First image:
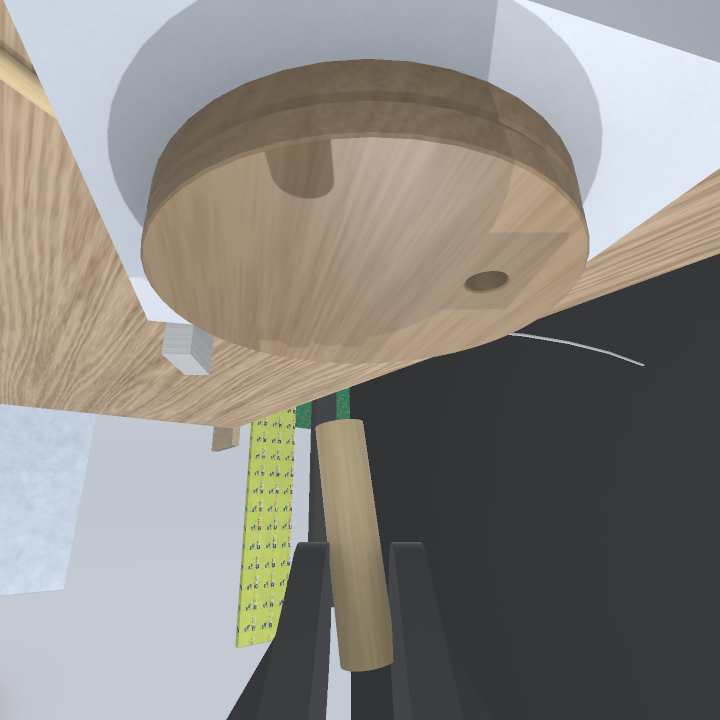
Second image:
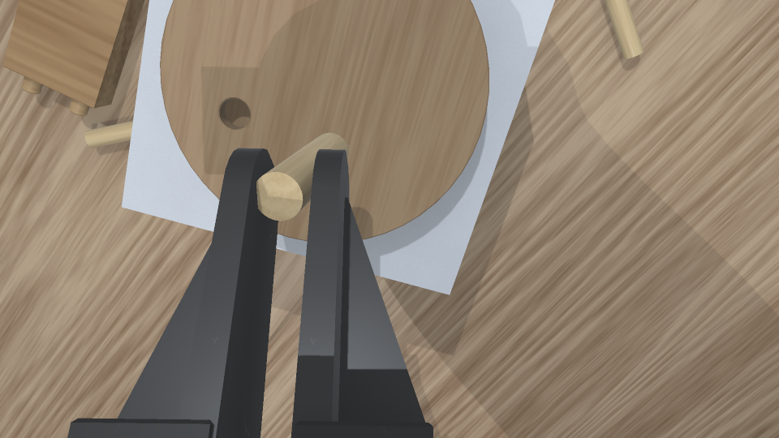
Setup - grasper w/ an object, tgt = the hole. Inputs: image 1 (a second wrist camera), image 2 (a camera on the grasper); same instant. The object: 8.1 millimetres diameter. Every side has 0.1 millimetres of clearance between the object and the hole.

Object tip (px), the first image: x=339, y=425
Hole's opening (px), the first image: x=486, y=282
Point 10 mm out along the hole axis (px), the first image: x=492, y=328
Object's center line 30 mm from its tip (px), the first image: x=364, y=625
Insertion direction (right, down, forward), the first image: [-0.01, -0.95, 0.33]
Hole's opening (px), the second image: x=234, y=114
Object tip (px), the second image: x=330, y=151
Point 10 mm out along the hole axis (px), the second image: x=222, y=119
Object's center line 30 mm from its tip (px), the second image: x=287, y=188
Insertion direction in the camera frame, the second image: [0.01, -0.31, 0.95]
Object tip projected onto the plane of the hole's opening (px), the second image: x=343, y=130
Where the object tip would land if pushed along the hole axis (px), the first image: x=339, y=274
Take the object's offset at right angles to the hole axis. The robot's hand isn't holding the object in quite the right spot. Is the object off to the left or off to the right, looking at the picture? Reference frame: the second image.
It's off to the right.
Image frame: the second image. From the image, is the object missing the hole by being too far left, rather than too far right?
No
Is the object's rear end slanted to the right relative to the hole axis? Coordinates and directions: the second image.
No
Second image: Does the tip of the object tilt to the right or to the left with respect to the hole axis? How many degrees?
Right, 7°
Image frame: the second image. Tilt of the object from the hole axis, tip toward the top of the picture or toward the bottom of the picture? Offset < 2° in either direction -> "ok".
ok
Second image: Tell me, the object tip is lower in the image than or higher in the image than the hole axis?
Lower
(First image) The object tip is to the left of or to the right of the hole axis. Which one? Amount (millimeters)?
Left, 28 mm
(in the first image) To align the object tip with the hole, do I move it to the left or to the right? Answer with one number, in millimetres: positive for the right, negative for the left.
28
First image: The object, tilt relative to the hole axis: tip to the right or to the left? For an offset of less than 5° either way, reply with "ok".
Left
